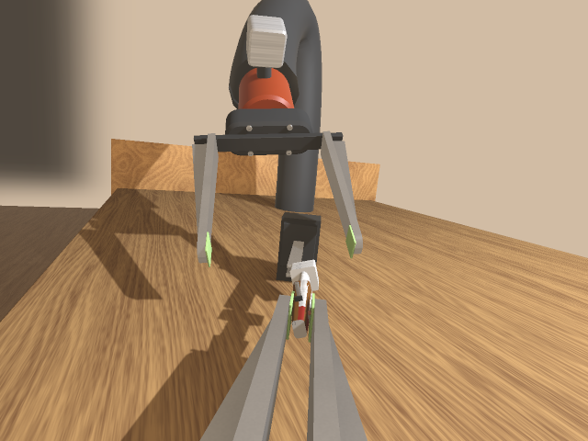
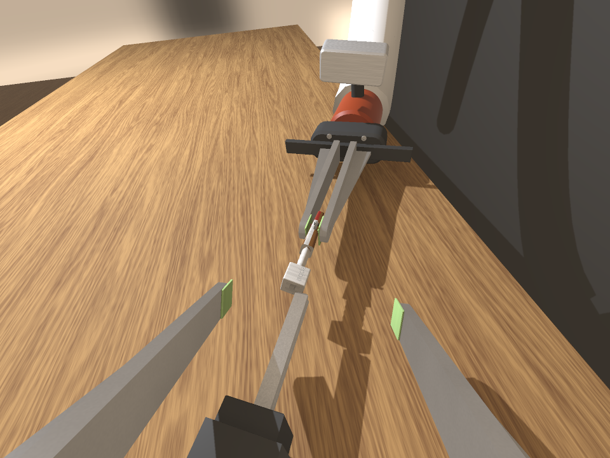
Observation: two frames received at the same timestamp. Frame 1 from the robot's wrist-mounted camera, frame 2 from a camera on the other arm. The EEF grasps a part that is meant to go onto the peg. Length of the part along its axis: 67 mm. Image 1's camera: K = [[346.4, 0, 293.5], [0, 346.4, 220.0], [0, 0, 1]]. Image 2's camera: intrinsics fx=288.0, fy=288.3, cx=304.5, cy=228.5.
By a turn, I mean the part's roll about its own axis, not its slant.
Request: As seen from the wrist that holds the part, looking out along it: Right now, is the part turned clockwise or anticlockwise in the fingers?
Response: Anticlockwise
